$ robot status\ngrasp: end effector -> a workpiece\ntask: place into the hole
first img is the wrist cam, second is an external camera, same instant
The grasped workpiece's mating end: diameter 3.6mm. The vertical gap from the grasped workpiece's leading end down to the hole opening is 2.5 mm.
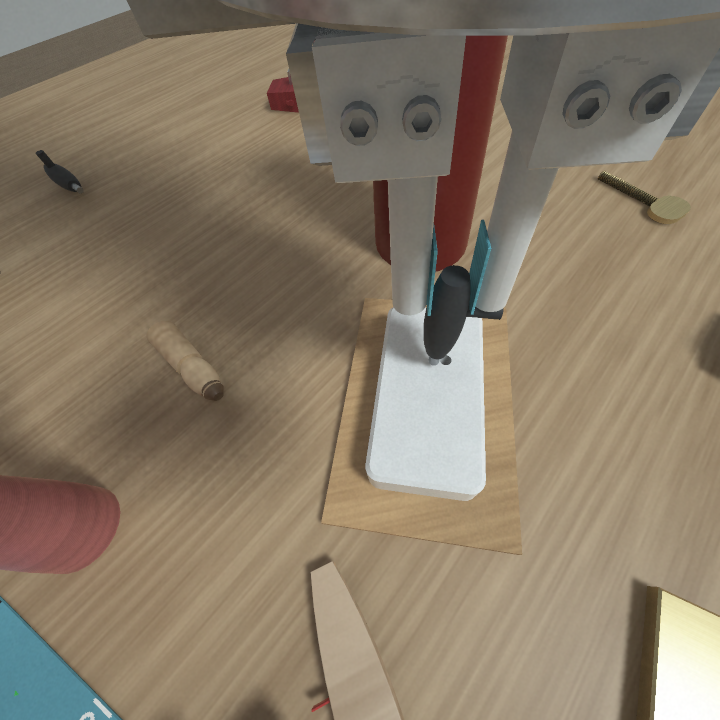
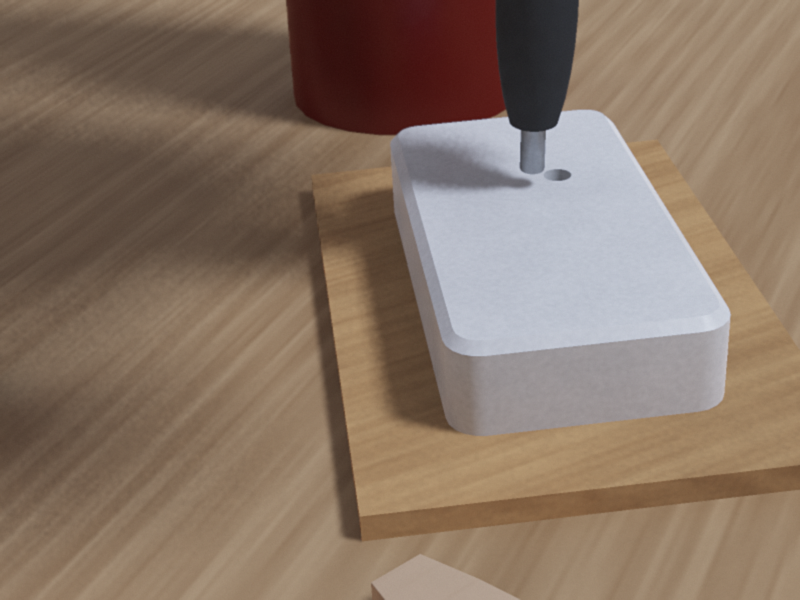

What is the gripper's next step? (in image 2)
Move the workpiece 3.6 mm right and 3.2 mm away from the camera. Then guide it straight in.
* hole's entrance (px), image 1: [445, 360]
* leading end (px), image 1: [433, 361]
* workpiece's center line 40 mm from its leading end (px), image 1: [454, 281]
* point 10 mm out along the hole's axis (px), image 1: [449, 344]
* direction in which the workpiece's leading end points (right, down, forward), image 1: [0.04, 0.50, 0.87]
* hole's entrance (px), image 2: [557, 175]
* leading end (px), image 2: [532, 169]
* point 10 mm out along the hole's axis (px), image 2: [557, 111]
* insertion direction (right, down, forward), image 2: [0.06, 0.86, 0.51]
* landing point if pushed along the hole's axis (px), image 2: [532, 185]
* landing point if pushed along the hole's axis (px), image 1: [433, 364]
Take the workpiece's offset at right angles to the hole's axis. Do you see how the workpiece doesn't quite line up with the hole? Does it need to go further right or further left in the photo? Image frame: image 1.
It needs to go further right.
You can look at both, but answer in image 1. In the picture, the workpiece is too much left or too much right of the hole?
Too much left
